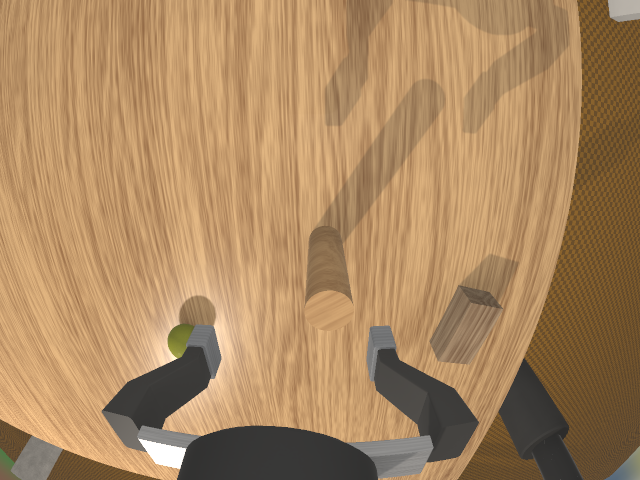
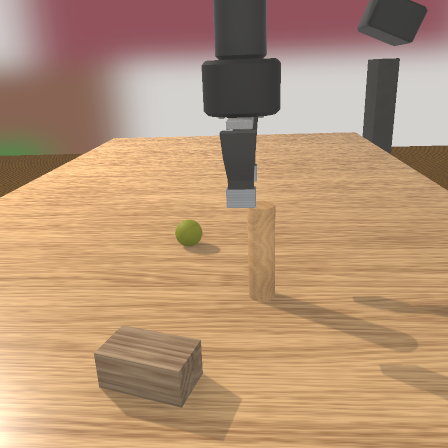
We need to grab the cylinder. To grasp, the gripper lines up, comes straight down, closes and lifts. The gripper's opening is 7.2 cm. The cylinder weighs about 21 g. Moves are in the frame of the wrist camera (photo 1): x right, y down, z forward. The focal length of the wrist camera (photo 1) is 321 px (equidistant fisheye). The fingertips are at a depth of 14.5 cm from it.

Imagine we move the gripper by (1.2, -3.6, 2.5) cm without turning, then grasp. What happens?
It's held firmly, and lifts cleanly.
